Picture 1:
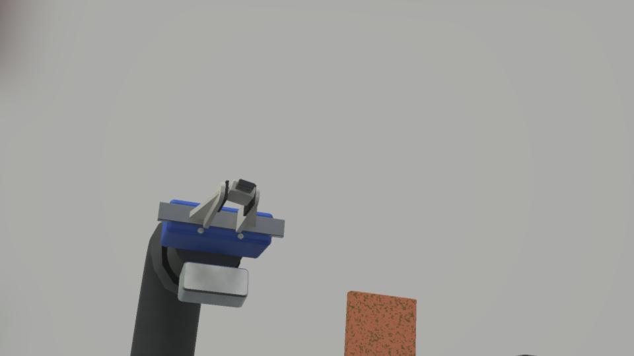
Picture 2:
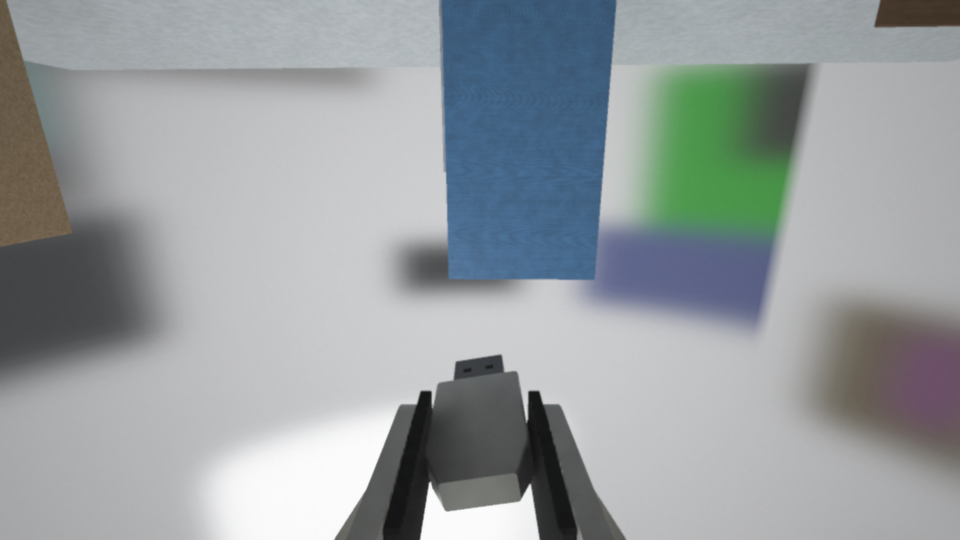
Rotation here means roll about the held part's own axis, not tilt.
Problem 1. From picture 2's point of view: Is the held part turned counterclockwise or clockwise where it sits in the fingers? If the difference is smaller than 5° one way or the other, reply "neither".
counterclockwise
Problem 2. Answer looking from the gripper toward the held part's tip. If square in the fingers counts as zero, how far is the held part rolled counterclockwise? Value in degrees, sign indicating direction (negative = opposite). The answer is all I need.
9.9
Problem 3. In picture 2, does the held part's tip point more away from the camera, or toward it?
away
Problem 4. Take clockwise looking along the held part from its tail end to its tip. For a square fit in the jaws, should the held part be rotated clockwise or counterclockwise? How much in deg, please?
clockwise, 9.9°
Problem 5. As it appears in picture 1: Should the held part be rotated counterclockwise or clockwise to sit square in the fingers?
counterclockwise
